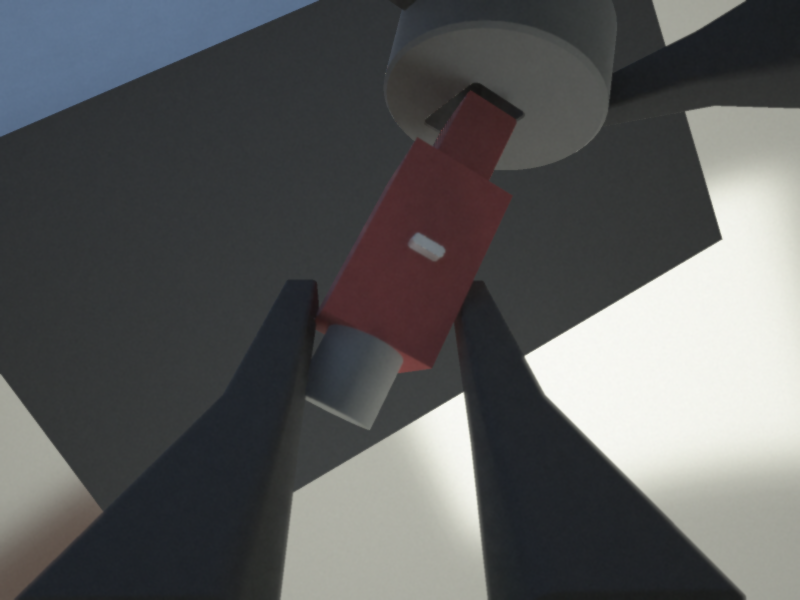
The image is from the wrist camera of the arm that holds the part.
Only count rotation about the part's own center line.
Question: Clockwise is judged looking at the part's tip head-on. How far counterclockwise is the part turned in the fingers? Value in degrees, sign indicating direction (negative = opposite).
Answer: 15

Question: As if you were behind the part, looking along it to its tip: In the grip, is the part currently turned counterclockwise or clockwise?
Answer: Clockwise

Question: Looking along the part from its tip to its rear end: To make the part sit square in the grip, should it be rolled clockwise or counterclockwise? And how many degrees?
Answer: 15° clockwise

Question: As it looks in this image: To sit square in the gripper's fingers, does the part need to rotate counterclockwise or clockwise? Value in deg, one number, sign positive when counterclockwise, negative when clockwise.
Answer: 15
